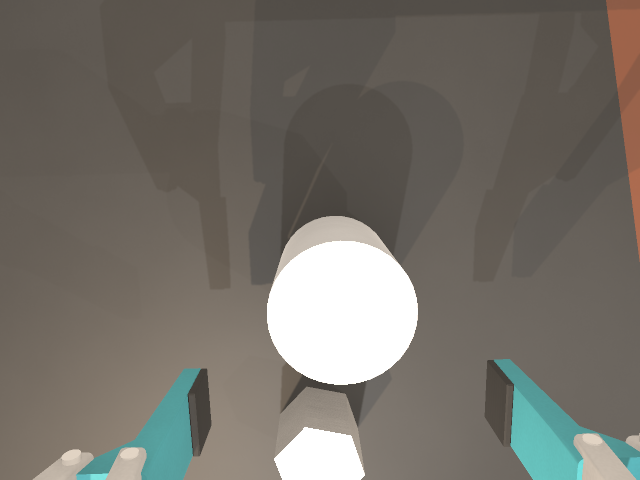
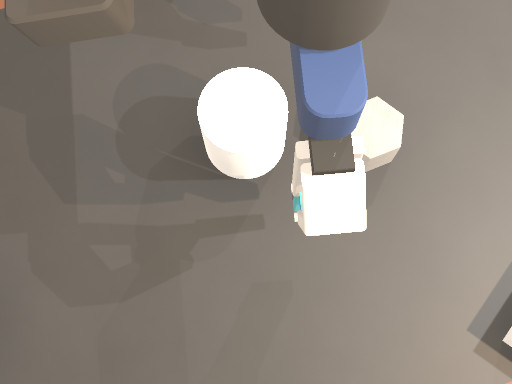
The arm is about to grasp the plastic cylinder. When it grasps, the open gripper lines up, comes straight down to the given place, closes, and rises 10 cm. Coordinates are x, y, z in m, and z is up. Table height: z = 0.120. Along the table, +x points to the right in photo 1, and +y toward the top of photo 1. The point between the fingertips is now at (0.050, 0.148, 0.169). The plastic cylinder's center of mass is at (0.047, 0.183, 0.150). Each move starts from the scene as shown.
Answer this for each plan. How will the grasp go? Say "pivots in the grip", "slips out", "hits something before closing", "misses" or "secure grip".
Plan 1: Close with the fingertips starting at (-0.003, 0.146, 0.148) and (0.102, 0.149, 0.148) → slips out
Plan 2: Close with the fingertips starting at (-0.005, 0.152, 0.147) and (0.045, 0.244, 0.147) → slips out
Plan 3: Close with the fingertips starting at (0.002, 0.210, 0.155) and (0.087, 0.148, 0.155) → secure grip
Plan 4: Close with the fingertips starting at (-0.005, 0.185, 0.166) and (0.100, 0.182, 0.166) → secure grip
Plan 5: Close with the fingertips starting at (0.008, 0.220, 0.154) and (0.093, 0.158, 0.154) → secure grip
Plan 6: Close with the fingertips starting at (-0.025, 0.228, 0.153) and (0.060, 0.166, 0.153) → hits something before closing
